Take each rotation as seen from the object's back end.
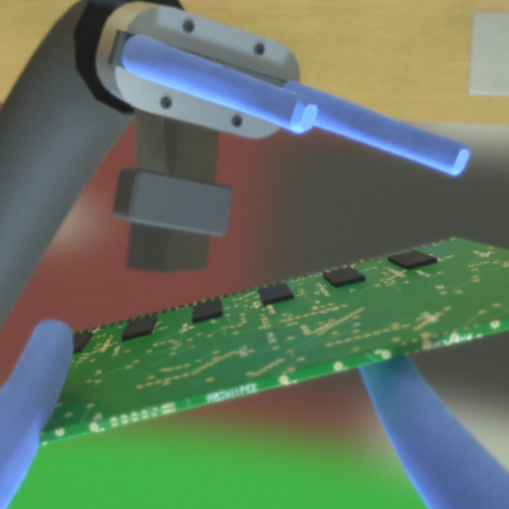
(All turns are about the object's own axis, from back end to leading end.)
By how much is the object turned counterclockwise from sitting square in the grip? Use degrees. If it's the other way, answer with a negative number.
13
